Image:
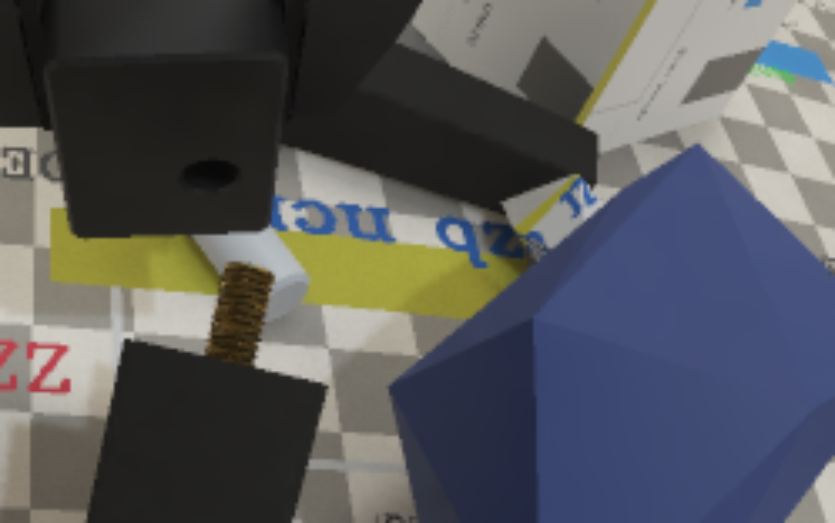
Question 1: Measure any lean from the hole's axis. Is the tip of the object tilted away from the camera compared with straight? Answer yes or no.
no

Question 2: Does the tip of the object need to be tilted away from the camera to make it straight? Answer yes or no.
yes

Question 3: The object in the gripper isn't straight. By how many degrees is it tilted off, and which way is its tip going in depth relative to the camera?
14°, tip toward the camera

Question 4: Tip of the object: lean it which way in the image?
Left

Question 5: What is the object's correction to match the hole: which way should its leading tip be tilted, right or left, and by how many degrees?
Left, 16 degrees

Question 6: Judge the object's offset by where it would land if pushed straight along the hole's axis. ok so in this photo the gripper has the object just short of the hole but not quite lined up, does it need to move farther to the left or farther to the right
farther to the left

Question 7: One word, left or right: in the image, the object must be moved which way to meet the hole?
left
